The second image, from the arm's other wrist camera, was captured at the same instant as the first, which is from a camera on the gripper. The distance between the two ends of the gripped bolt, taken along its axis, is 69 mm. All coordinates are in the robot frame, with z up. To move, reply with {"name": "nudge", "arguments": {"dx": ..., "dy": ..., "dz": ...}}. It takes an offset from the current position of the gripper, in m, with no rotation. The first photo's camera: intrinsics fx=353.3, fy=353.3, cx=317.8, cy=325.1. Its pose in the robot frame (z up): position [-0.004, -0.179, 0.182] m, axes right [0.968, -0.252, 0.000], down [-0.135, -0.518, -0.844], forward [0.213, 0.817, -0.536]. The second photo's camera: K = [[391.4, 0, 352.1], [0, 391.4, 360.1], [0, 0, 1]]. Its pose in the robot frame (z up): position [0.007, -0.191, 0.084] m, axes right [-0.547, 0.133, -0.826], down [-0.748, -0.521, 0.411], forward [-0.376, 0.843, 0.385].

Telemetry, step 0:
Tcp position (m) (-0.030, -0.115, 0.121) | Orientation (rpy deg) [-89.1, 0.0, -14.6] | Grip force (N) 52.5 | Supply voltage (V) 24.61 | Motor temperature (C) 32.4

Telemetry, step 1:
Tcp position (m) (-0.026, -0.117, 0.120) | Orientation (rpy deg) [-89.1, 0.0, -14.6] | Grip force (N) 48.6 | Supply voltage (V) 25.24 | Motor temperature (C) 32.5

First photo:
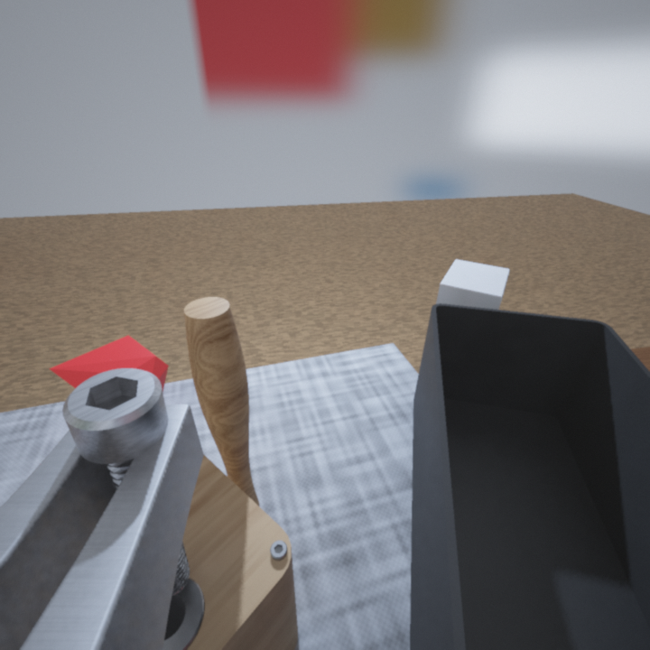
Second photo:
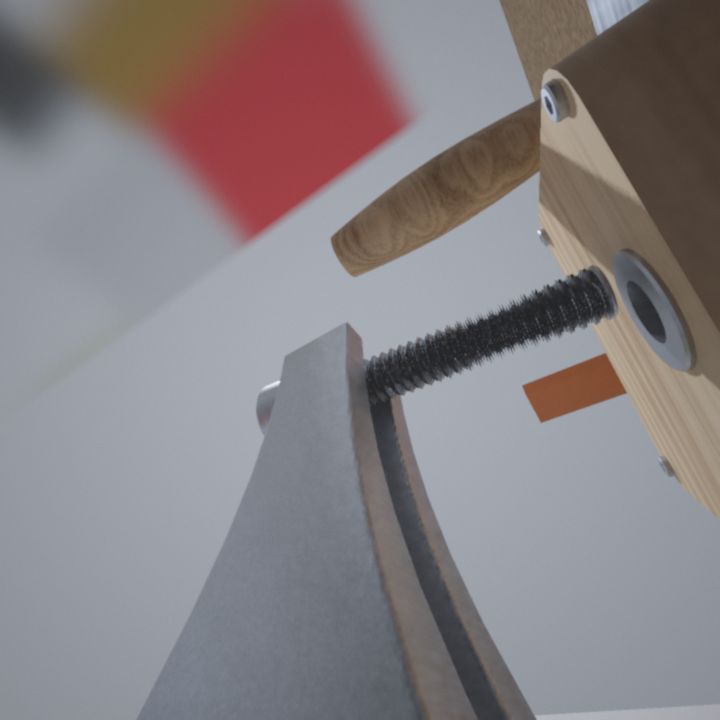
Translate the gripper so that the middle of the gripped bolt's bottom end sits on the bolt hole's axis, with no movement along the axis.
{"name": "nudge", "arguments": {"dx": -0.002, "dy": -0.008, "dz": 0.000}}
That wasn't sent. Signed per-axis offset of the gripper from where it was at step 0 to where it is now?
(0.004, -0.002, -0.001)
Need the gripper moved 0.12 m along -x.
{"name": "nudge", "arguments": {"dx": -0.120, "dy": 0.000, "dz": 0.000}}
